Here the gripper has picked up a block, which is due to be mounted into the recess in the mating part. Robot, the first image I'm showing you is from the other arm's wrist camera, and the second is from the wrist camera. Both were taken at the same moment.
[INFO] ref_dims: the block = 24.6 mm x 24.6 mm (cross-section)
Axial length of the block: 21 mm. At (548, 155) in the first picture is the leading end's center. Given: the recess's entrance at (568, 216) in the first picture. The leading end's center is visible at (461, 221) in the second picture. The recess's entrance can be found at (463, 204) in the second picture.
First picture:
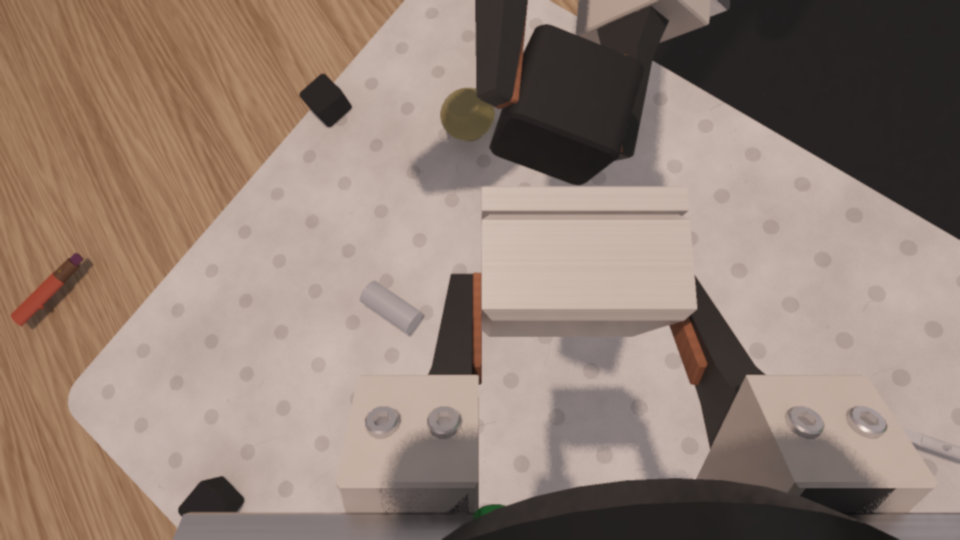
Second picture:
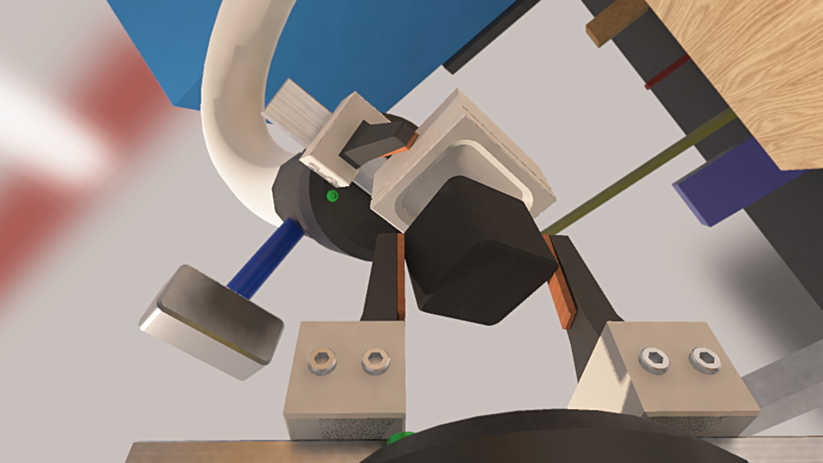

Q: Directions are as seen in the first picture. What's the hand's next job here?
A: Tilt the block's tail end 18° left, pivoting on its leading end. Twist it 10° clockwise, as seen from its tail end. Move the block 4 mm right. Then guide it straight in.

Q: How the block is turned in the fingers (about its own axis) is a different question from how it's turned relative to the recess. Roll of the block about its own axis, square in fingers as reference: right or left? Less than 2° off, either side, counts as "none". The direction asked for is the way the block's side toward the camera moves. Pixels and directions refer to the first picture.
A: Left
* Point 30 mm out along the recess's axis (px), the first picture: (564, 86)
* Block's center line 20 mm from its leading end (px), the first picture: (573, 74)
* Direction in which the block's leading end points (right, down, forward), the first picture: [-0.30, 0.94, -0.16]
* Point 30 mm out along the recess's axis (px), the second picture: (476, 271)
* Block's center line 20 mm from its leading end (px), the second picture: (487, 284)
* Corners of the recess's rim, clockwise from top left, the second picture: (395, 207), (464, 140), (531, 201), (462, 259)
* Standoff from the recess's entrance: 14 mm
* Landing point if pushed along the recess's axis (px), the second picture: (456, 194)
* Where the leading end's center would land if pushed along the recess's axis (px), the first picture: (550, 217)
